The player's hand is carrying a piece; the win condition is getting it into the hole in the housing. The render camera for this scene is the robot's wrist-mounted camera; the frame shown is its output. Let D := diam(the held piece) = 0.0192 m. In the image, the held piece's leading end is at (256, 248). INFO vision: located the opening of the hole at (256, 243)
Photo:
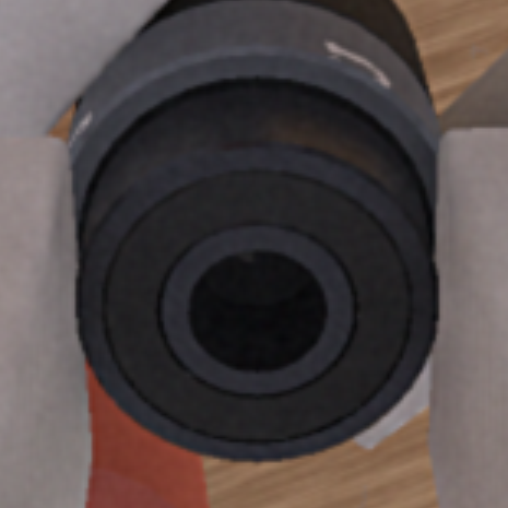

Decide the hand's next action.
It's lined up and straight, so slide it straight in.
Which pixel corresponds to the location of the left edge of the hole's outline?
(79, 247)
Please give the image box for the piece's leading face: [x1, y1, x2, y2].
[85, 88, 426, 394]
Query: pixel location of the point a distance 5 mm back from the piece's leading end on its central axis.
(257, 290)
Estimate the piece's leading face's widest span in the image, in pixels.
341
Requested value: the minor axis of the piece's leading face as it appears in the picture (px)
304
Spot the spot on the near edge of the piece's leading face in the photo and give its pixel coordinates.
(253, 88)
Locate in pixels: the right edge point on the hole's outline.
(433, 240)
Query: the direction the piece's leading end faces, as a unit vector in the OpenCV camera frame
[-0.03, -0.47, 0.88]
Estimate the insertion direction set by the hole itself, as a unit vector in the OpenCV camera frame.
[-0.03, -0.47, 0.88]
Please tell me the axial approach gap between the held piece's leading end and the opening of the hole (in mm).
0.6
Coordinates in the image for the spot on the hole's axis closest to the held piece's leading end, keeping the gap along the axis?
(256, 247)
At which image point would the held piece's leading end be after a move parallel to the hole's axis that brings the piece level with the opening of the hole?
(256, 243)
